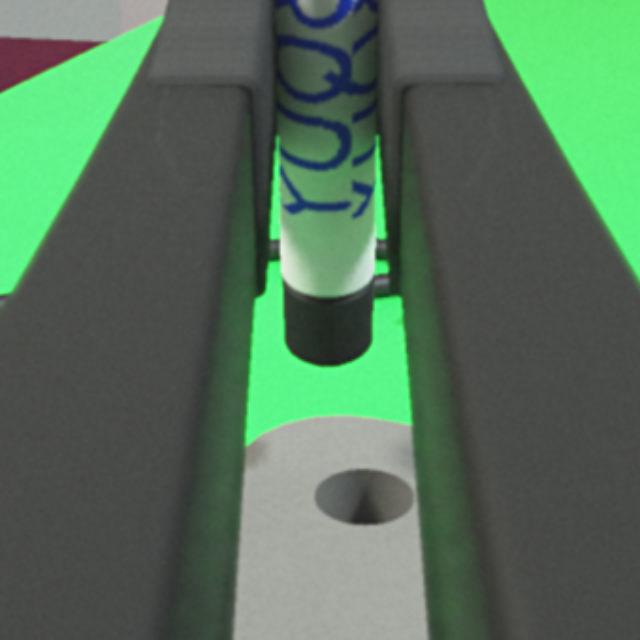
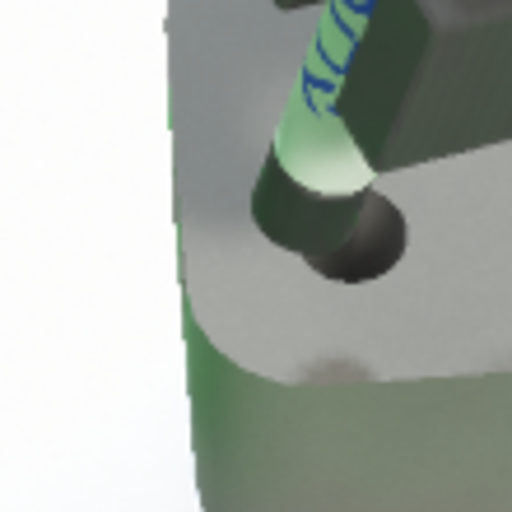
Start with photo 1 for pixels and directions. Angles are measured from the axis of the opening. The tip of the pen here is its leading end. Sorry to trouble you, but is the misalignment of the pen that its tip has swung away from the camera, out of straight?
Yes
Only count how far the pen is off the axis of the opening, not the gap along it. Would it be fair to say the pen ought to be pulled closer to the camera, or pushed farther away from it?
pulled
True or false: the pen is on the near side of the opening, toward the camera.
False
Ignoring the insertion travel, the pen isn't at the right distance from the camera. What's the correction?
Bring it closer to the camera.
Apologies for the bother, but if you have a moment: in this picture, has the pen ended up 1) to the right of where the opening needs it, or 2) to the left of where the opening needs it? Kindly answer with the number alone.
2
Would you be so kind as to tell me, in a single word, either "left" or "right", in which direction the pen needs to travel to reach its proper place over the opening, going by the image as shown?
right
